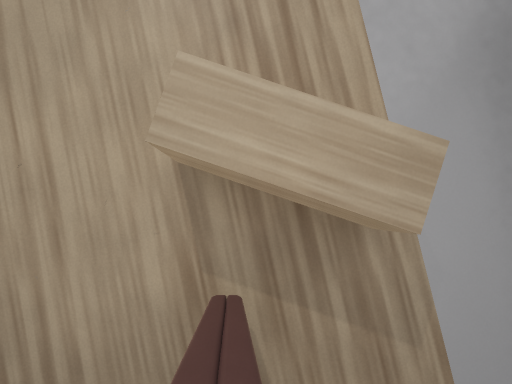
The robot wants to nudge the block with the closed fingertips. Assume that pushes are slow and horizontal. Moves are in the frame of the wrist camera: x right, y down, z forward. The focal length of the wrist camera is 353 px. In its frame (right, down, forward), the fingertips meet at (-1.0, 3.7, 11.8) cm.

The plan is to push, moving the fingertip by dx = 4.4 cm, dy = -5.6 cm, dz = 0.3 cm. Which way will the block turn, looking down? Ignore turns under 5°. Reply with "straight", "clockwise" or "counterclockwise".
counterclockwise
